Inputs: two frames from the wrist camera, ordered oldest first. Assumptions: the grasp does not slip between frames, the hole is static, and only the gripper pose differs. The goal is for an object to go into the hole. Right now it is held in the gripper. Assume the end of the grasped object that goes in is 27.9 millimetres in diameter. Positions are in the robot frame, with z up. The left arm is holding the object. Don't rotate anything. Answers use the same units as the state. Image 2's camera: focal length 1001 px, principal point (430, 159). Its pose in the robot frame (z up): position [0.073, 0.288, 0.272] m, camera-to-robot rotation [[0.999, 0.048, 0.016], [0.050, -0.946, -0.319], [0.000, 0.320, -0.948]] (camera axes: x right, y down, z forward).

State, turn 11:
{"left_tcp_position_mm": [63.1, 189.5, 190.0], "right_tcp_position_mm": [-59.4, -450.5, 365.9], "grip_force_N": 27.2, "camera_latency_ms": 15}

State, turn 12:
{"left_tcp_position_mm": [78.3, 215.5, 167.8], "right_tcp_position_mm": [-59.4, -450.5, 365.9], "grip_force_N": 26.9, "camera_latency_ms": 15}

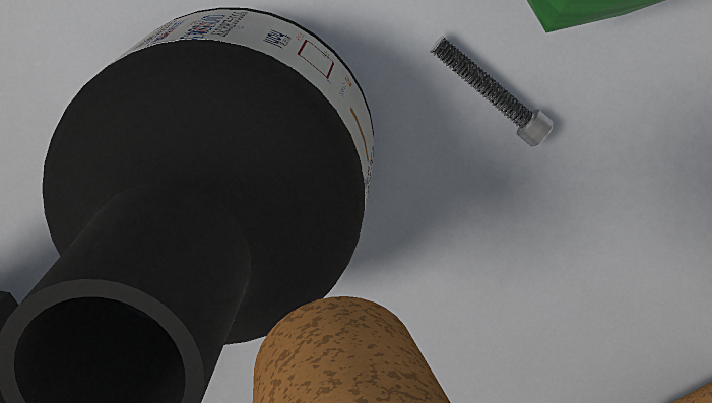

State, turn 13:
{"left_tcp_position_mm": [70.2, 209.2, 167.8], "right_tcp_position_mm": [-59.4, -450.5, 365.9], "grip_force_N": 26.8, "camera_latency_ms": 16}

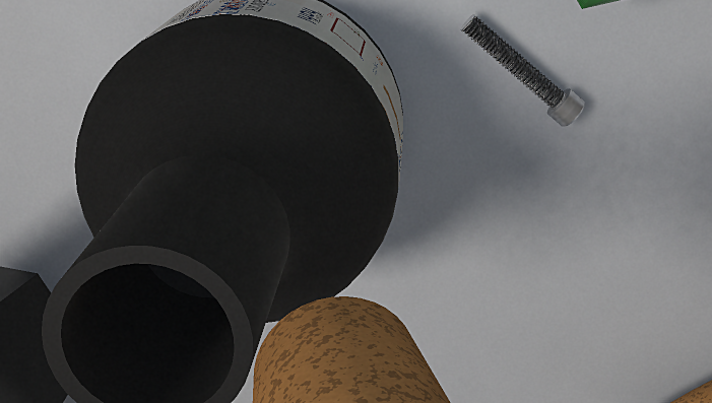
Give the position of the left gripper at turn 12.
[78.3, 215.5, 167.8]
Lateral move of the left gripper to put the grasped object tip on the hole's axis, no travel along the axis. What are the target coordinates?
[38.3, 205.7, 167.8]
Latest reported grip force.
26.8 N
